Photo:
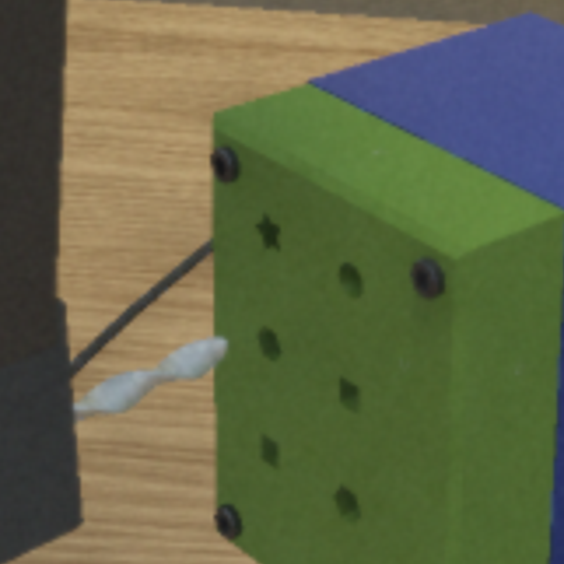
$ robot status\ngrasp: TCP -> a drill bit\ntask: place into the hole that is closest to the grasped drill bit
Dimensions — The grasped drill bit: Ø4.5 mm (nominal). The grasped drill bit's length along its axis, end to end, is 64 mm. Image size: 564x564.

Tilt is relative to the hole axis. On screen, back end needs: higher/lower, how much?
Higher, 2°
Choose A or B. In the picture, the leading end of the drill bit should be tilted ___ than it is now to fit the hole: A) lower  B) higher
A
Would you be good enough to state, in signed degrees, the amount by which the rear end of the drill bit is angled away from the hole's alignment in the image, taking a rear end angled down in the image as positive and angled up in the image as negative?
+2°
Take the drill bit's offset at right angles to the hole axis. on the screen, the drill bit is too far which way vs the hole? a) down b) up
a
